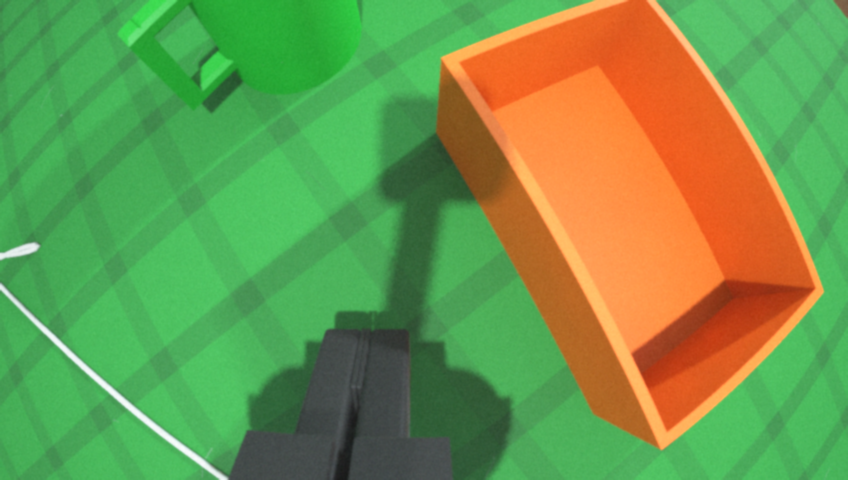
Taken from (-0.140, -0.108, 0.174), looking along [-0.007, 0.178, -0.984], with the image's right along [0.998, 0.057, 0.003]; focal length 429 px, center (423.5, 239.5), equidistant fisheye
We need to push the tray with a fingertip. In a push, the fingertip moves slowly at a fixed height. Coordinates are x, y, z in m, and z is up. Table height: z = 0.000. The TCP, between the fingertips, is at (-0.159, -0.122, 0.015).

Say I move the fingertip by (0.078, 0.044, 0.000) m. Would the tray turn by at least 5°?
No

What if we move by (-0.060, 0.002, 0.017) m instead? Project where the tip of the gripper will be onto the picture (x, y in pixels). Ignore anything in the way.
(202, 331)

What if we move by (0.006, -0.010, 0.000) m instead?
(383, 377)
